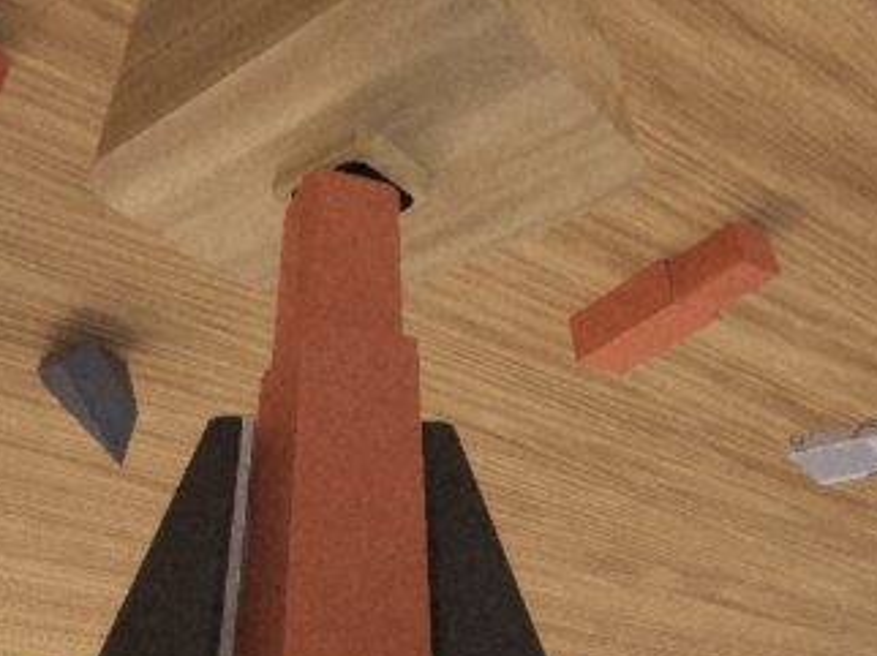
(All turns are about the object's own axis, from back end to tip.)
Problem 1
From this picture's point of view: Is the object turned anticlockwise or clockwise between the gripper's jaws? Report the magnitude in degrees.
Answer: Clockwise, 19 deg
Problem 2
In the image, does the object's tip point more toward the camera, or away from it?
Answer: Away
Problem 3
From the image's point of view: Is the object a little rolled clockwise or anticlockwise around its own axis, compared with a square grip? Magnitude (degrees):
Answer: Clockwise, 19 deg
